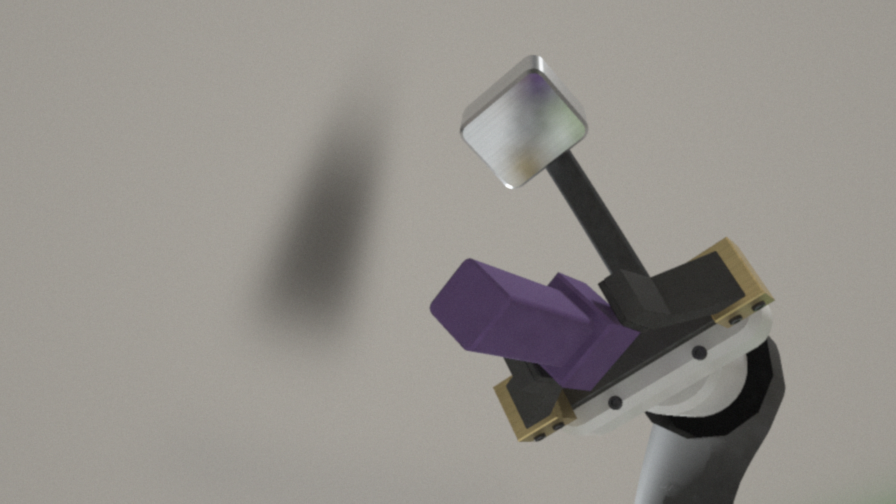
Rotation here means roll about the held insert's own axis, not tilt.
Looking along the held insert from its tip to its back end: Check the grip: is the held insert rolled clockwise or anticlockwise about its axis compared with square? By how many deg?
17.5° anticlockwise
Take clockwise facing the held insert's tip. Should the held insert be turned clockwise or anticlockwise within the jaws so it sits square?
clockwise
